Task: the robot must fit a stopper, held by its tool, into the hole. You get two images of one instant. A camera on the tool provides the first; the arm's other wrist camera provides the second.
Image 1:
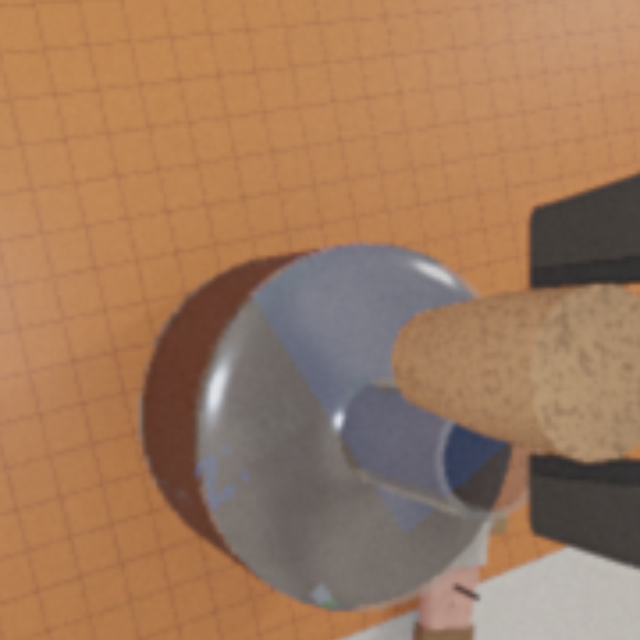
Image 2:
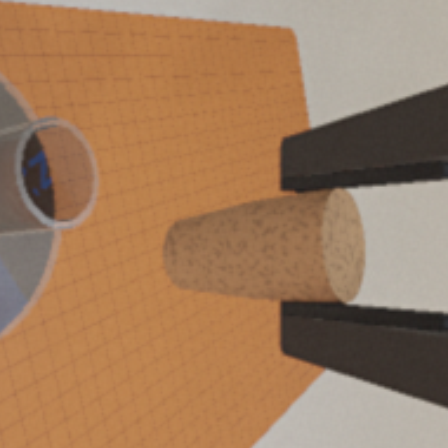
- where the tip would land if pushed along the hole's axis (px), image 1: (386, 355)
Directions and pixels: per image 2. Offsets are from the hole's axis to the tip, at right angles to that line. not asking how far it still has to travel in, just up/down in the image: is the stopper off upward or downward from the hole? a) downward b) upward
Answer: a
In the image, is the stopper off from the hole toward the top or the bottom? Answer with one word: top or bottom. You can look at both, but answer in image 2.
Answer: bottom
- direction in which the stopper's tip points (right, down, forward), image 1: [-0.42, -0.06, 0.91]
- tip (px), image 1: (435, 359)
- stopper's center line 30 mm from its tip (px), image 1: (602, 373)
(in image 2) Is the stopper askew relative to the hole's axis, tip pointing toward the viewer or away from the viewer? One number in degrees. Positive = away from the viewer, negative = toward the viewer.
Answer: 0.0
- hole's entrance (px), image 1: (491, 456)
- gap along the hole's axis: 13 mm
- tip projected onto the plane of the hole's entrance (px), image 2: (132, 257)
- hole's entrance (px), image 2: (59, 173)
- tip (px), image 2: (184, 254)
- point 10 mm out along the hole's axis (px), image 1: (534, 466)
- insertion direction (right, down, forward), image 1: [-0.42, -0.06, 0.91]
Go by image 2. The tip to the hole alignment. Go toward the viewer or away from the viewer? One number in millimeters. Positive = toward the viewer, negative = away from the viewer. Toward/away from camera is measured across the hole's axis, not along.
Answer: 17
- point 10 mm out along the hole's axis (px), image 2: (101, 164)
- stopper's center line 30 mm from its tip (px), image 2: (345, 244)
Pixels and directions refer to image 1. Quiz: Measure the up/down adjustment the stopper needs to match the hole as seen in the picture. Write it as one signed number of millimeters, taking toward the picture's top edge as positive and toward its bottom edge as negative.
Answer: -12 mm
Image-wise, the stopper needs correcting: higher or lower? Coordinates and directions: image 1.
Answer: Lower
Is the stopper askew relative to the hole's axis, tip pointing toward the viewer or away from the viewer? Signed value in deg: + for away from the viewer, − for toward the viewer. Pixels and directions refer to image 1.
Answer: 0.0
